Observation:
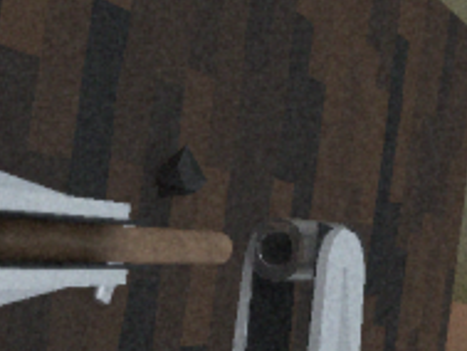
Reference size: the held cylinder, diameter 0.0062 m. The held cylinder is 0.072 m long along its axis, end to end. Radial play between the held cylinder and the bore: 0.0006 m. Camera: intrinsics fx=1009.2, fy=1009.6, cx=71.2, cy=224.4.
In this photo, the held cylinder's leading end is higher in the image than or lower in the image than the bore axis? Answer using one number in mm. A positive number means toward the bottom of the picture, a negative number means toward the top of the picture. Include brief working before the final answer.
Tip at (219, 247), bore at (275, 249)
Gap along the axis ≈ 19.2 mm
Pushed straight in, it lands at (264, 249)
Its miss has a component of 0.5 px toward the bottom of the picture
Scale that way ≈ 4.73 px/mm
Offset = 0.5 / 4.73 = 0.1 mm
Answer: +0.1

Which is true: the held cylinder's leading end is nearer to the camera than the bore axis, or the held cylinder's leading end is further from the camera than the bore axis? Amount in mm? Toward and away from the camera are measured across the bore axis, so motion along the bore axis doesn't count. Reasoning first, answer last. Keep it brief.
Tip at (219, 247), bore at (275, 249)
Gap along the axis ≈ 19.2 mm
Pushed straight in, it lands at (264, 249)
Its miss has a component of 10.5 px further from the camera
Scale that way ≈ 4.29 px/mm
Offset = 10.5 / 4.29 = 2.4 mm
Answer: 2.4 mm further

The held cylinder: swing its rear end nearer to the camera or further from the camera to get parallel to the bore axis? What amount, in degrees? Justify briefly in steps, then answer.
If it were straight, the held cylinder would be seen about 30° from end-on
It's seen about 27° from end-on
Its rear end leans 30 - 27 = 3° nearer to the camera, so its tip points further from the camera
Answer: 3 degrees further
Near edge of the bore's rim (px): (291, 249)
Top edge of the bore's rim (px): (275, 231)
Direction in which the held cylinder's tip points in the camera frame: [0.58, 0.04, 0.81]
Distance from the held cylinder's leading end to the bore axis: 2.4 mm
